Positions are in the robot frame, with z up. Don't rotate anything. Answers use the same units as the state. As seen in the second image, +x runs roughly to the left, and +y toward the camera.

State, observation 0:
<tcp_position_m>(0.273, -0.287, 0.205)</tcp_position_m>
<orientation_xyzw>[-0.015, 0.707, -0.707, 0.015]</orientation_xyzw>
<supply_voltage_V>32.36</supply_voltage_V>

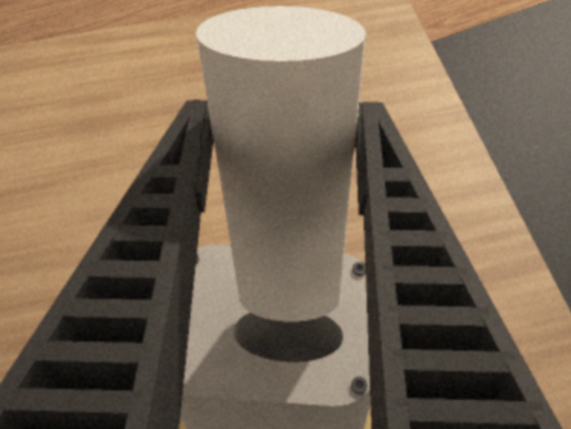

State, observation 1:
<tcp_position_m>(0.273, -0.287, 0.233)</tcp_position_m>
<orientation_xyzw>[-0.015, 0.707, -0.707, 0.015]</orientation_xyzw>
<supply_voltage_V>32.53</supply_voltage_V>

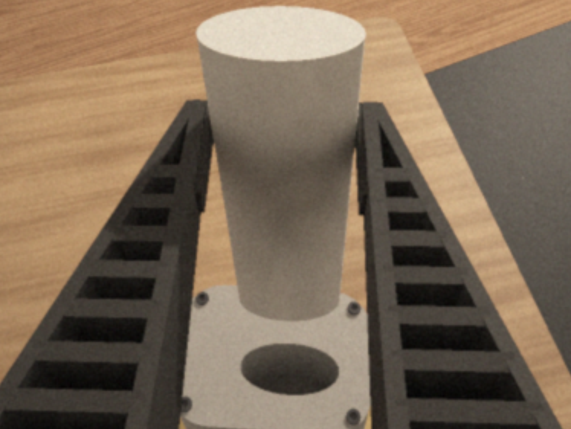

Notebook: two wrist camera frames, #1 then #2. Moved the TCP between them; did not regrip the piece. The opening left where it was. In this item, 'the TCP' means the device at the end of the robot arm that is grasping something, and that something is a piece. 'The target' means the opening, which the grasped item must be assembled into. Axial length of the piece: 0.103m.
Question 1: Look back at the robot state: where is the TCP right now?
(0.273, -0.287, 0.233)
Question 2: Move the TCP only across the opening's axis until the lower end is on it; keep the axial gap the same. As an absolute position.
(0.273, -0.280, 0.233)
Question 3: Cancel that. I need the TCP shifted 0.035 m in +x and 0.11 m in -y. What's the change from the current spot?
(0.035, -0.110, 0.000)
